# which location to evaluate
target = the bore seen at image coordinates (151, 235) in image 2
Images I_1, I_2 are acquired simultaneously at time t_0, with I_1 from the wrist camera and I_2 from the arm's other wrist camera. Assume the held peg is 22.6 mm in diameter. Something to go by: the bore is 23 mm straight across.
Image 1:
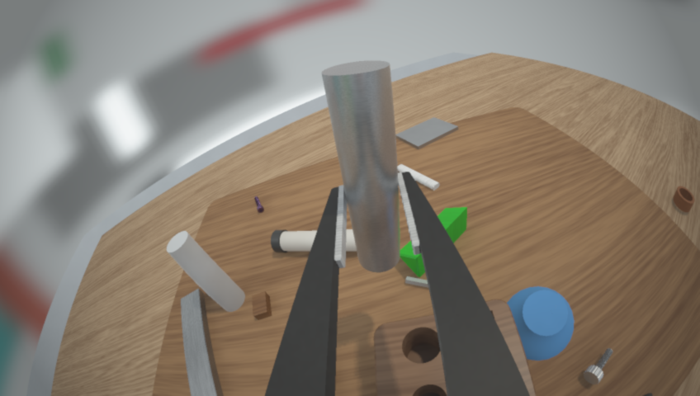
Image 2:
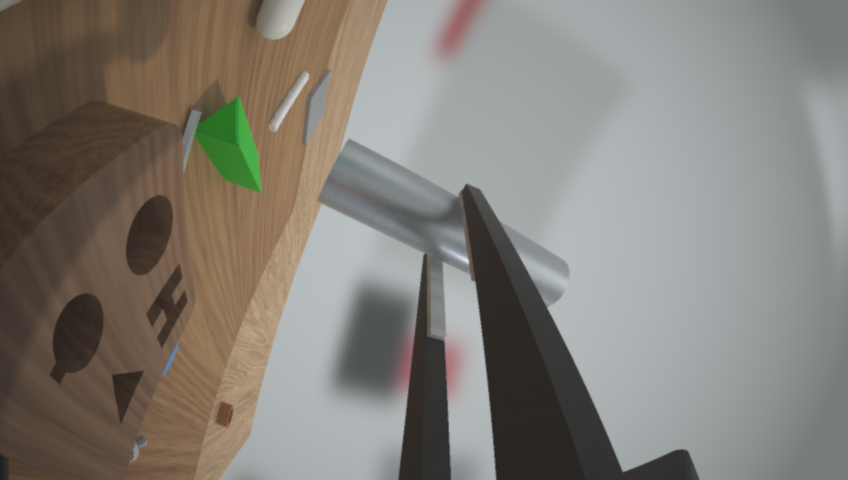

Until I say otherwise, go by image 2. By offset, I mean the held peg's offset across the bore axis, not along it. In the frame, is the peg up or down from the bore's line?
It's up from the line in the frame.

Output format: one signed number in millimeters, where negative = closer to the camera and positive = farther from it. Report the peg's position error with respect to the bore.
20.5

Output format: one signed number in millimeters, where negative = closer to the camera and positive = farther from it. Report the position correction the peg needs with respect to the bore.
-20.5

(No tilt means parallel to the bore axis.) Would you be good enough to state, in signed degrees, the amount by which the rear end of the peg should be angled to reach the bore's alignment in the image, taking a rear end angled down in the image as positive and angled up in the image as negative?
-6°

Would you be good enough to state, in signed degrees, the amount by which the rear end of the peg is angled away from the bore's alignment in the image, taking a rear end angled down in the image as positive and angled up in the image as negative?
+6°

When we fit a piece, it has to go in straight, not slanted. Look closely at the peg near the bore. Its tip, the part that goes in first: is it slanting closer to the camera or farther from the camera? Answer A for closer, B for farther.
A

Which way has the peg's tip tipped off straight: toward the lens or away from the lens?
Toward the lens, by 4°.
